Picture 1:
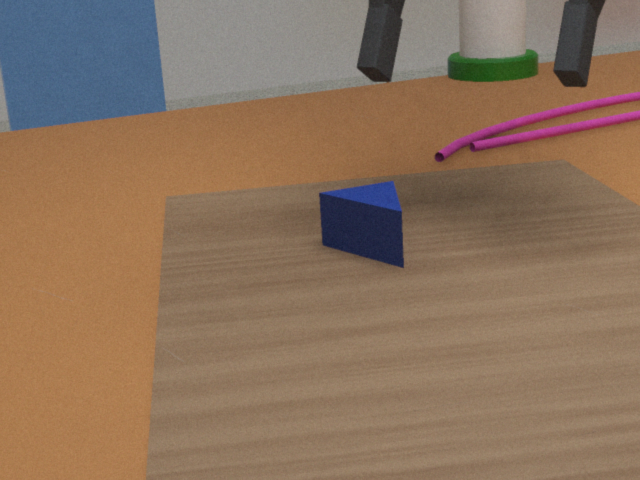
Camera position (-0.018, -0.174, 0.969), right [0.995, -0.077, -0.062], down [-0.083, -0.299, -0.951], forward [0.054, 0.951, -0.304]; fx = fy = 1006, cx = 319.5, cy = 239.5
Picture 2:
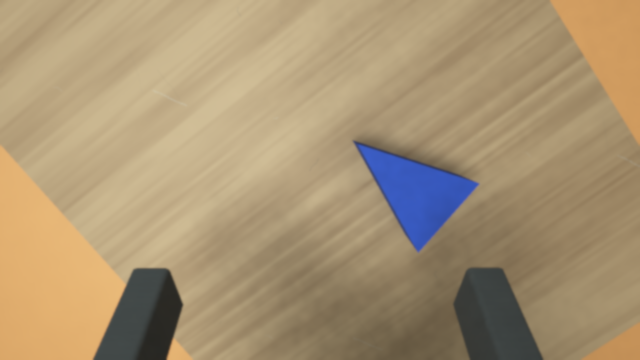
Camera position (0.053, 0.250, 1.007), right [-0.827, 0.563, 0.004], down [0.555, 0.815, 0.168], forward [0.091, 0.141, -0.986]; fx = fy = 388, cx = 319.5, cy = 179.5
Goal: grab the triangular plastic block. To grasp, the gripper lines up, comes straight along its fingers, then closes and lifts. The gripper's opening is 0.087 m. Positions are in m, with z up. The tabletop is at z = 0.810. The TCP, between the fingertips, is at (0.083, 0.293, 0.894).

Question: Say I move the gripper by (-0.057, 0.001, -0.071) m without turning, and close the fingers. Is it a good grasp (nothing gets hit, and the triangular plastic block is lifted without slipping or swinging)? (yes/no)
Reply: yes
